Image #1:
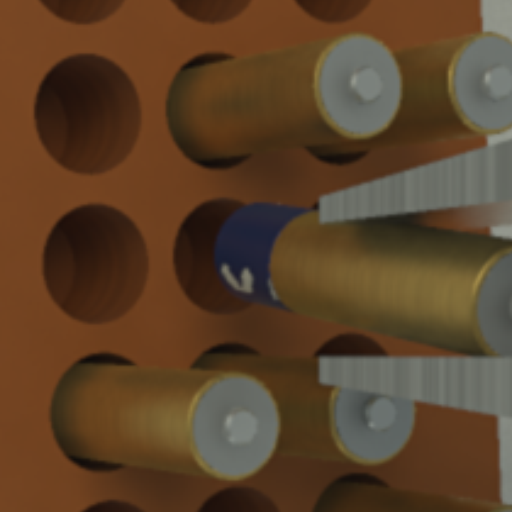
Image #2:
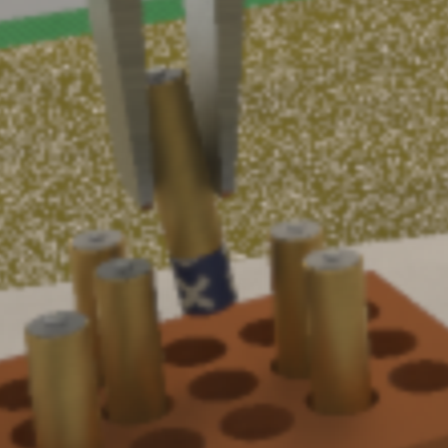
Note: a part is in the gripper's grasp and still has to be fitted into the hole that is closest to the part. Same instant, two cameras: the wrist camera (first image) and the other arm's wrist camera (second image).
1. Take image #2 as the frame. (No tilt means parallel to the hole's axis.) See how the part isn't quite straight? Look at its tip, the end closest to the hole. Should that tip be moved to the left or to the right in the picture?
Left
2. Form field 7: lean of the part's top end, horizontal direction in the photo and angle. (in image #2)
Left, 8°
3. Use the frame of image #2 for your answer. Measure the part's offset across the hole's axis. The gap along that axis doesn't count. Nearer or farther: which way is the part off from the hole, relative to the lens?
Farther
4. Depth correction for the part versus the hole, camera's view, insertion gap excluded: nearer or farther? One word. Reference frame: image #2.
nearer
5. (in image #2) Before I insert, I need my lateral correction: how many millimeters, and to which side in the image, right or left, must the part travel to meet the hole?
1.1 mm, right
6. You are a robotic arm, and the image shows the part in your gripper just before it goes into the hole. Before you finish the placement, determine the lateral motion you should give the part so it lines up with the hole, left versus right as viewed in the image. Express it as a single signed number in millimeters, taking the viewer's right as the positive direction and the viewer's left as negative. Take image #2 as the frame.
+1.1 mm
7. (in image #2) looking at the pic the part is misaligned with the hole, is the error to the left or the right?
to the left
